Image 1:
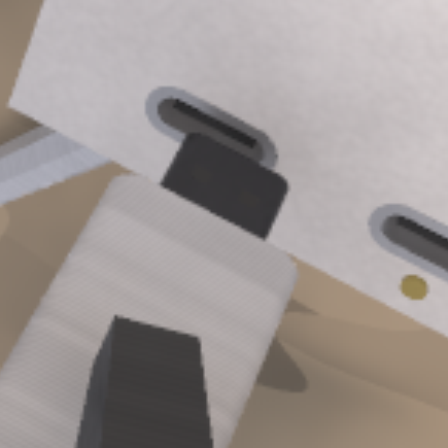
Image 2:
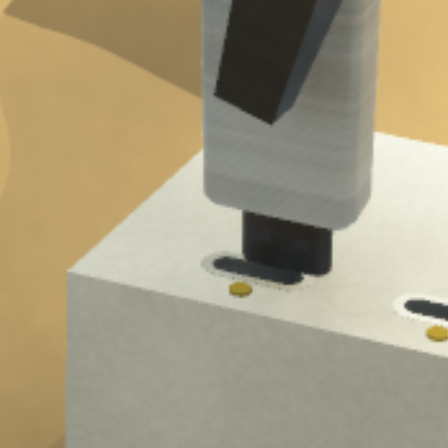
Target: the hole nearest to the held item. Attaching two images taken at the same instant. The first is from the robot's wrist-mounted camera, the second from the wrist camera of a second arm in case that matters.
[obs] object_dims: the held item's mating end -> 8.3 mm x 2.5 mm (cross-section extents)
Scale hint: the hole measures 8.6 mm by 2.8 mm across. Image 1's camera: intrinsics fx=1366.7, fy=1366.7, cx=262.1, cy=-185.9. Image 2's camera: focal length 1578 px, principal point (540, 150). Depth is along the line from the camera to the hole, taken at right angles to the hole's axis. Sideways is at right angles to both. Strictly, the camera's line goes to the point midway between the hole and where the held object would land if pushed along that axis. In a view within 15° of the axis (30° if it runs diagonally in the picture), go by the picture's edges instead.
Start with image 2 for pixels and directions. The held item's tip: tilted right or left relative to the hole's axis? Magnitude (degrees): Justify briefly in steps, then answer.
Tip at (287, 263)
10 mm back along its center line: (288, 169)
If it were straight, that would be at (294, 162)
The difference has a component of 5.5 px left
At about 11.58 px/mm, that's 5.5 / 11.58 = 0.5 mm
Its rear end leans asin(0.5 / 10) = 3° that way, so its tip points right
So: Right, 3 degrees
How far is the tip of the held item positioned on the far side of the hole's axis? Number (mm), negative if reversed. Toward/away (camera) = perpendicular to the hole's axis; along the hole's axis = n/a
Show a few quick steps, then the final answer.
Image 2: tip at (287, 263), hole at (257, 271)
Image 1: tip at (237, 161), hole at (210, 131)
Let g be the gap along the axis, d the offset away from image 2's camera, and s the offset to the right in image 2
s ≈ 2.6 mm
In image 2 it looks 0.8 mm out along the axis: 0.88 g + 0.48 d = 0.8
In image 1 it looks 0.9 mm out along the axis: 0.69 g - 0.67 d - 0.27 s = 0.9
Solving: g = 1.4 mm, d = -0.9 mm
So: -0.9
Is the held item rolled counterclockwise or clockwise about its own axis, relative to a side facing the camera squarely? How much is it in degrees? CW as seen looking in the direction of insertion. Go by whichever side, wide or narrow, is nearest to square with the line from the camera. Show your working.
Across its tip, its midline runs from (244, 253) to (330, 272)
Square to the camera, that would run from (240, 263) to (332, 263)
So it's rolled about 20° clockwise
So: Clockwise, 20 degrees
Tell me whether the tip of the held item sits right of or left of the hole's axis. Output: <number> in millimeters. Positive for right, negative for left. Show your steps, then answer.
Tip at (287, 263), hole at (257, 271)
Gap along the axis ≈ 1.5 mm
Pushed straight in, it lands at (285, 277)
Its miss has a component of 28.6 px right
Scale that way ≈ 11.16 px/mm
Offset = 28.6 / 11.16 = 2.6 mm
So: 2.6
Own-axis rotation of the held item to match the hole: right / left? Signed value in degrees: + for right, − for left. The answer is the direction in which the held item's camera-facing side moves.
0
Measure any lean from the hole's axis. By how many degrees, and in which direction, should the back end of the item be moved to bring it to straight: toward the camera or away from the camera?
8°, away from the camera
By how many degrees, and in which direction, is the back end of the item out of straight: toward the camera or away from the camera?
8°, toward the camera
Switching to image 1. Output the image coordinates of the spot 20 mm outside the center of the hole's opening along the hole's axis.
(98, 336)
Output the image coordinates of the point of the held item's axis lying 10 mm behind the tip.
(182, 272)
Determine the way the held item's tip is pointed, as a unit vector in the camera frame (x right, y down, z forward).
[0.35, -0.54, 0.77]
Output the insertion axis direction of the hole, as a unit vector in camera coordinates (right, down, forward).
[0.30, -0.42, 0.85]
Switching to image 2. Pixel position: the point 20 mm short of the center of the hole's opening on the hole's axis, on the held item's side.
(271, 64)
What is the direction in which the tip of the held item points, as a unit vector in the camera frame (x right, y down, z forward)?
[-0.10, 0.85, 0.53]
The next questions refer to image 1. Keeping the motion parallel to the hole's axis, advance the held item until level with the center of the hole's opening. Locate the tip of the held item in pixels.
(243, 149)
